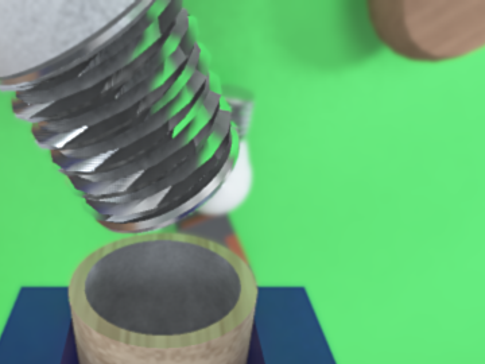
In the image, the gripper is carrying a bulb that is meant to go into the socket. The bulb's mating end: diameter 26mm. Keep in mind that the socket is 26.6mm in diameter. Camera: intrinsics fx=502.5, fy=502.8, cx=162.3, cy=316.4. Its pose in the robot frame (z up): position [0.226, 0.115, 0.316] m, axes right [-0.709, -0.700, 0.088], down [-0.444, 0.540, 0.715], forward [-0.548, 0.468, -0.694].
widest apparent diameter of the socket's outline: 156 px
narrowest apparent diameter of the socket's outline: 95 px
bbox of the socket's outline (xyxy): [84, 240, 241, 335]
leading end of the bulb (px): (163, 175)
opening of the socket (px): (162, 282)
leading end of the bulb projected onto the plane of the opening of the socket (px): (163, 269)
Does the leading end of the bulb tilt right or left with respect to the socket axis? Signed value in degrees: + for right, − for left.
25
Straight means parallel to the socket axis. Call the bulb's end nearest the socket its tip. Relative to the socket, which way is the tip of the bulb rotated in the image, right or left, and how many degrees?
Right, 25 degrees
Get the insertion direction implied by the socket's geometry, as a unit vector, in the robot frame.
[-0.70, 0.71, 0.08]
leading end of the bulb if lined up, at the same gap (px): (162, 186)
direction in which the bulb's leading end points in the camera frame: [0.42, 0.56, 0.71]
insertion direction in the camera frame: [0.00, 0.75, 0.66]
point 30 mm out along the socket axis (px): (162, 100)
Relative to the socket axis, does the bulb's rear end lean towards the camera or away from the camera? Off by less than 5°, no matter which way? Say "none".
towards
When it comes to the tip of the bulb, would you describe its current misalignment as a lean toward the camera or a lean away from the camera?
Away
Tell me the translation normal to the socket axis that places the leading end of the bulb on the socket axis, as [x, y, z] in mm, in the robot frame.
[0.5, 0.1, 3.6]
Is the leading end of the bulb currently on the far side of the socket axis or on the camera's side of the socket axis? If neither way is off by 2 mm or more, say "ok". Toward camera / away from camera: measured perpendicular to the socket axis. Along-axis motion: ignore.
far side
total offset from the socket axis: 3.7 mm
